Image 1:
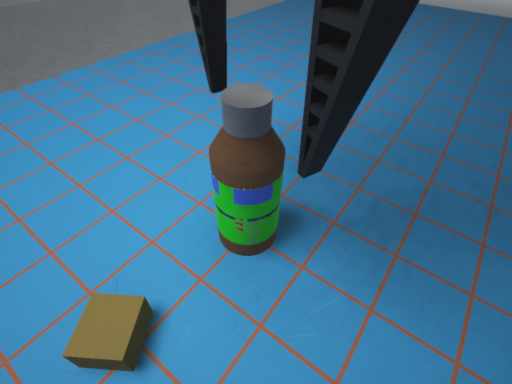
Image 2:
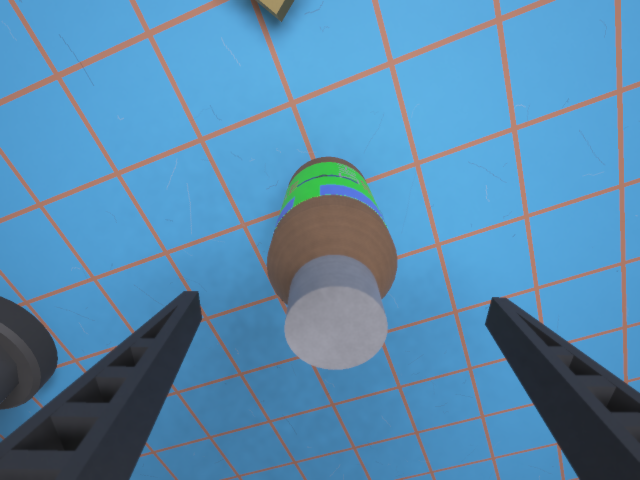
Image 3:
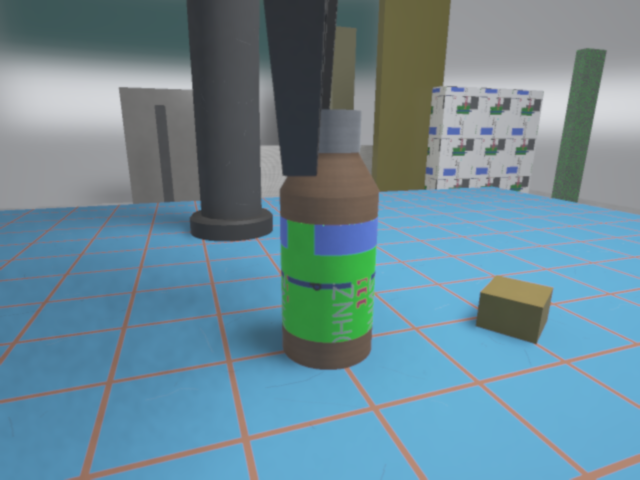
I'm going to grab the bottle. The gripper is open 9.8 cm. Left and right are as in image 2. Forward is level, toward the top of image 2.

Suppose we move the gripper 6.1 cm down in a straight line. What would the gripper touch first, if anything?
Nothing
